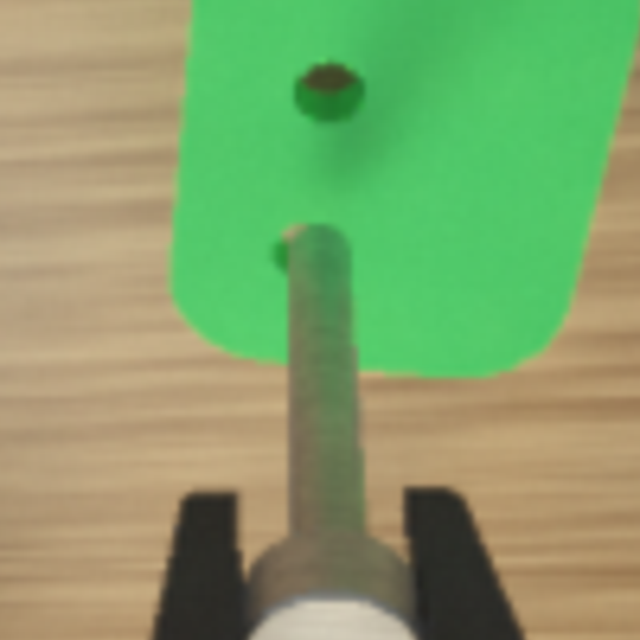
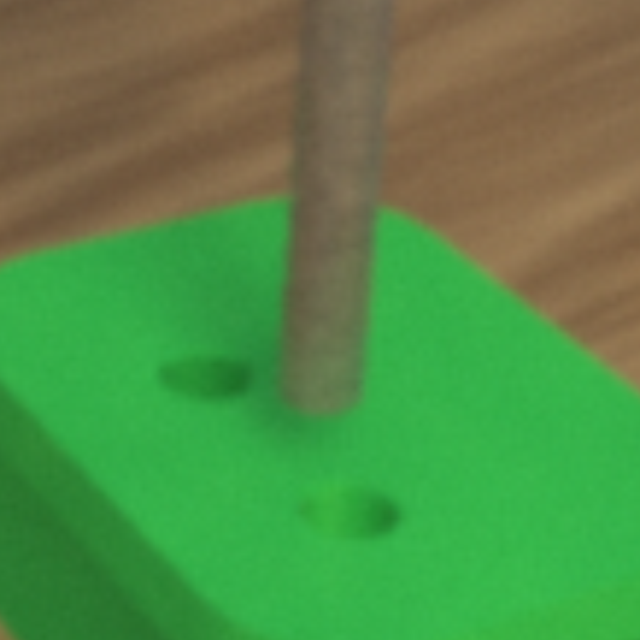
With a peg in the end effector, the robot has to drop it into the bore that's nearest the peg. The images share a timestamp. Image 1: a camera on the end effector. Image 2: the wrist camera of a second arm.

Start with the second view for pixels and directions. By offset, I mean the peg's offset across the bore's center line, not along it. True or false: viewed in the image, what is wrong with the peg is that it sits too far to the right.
False

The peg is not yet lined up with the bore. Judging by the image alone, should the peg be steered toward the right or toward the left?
Toward the right

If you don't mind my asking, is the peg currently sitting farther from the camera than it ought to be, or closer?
farther

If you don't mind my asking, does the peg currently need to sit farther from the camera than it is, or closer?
closer

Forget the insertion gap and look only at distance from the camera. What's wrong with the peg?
Too far from the camera.
